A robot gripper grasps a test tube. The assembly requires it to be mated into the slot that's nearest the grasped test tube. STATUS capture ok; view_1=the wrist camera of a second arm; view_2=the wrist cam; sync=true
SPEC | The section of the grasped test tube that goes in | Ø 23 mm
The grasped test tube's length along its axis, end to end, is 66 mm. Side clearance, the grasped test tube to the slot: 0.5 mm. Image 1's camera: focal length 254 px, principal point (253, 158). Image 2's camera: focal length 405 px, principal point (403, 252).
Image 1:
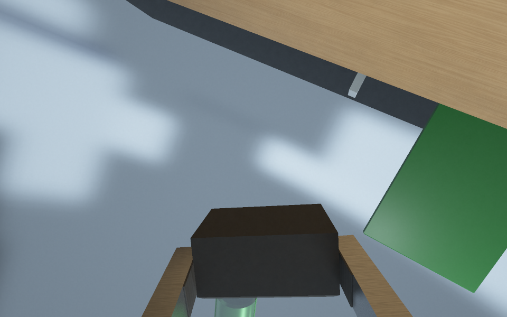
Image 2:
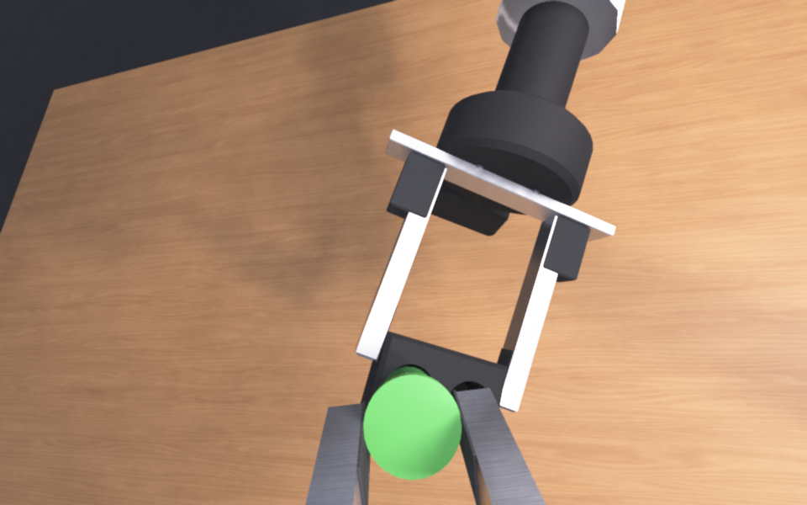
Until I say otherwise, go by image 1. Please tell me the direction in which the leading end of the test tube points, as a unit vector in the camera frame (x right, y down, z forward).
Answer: [0.10, -0.97, -0.23]
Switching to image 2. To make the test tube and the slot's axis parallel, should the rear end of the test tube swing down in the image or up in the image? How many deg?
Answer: 2 degrees up
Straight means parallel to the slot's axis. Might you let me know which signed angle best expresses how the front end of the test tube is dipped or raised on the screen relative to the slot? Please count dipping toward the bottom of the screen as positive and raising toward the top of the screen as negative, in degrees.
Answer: -2°
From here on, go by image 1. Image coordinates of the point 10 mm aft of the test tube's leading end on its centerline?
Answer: (235, 305)
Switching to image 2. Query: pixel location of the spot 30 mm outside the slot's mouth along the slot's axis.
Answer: (426, 396)
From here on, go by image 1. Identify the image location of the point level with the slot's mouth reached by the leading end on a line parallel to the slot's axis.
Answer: (235, 270)
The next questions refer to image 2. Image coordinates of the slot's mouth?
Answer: (410, 390)
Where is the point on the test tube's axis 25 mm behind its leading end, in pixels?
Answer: (409, 402)
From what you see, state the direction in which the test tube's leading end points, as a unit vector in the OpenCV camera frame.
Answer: [-0.01, 0.20, 0.98]
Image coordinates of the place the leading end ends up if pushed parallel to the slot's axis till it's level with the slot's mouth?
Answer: (402, 391)
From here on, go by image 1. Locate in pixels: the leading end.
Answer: (237, 290)
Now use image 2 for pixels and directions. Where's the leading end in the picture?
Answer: (408, 393)
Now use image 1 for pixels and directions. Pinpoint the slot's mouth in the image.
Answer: (241, 271)
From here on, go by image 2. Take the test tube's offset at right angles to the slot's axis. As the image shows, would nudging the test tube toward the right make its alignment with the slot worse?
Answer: No
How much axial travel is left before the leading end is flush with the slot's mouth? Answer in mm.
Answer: 12 mm
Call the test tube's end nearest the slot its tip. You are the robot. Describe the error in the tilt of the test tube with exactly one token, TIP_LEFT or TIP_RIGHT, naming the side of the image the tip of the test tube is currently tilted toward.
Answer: TIP_RIGHT
